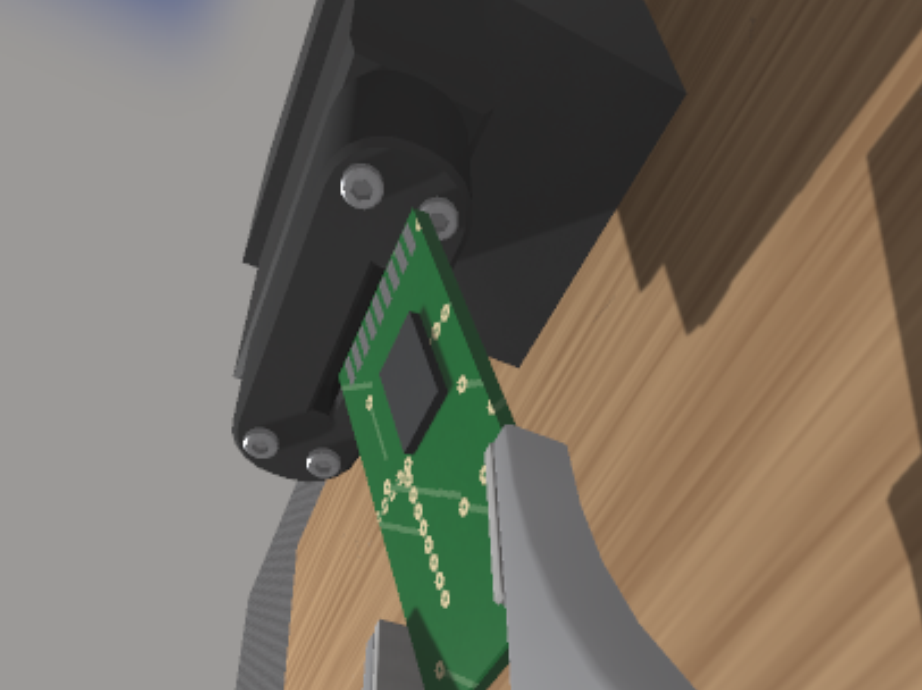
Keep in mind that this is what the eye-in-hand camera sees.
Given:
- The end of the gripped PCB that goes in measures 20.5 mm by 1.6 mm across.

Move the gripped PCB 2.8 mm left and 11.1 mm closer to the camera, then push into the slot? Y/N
No. That move goes the wrong way. Swing the gripped PCB's tail end 14° left and 4° closer to the camera, pivoting on its tip. Shift the gripped PCB 2.8 mm left and 11.1 mm farther from the camera. Then guide it straight in.
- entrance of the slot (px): (349, 348)
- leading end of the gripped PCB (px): (379, 298)
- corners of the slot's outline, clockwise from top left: (373, 267), (392, 275), (328, 418), (311, 412)
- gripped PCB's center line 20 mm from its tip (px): (427, 441)
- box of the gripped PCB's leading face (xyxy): [338, 206, 427, 377]
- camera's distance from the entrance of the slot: 10.9 cm
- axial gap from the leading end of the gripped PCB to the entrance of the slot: 7.0 mm
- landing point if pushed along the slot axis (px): (382, 262)
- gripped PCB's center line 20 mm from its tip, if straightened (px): (372, 428)
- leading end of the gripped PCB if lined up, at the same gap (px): (345, 386)
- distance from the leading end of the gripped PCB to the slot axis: 11.5 mm
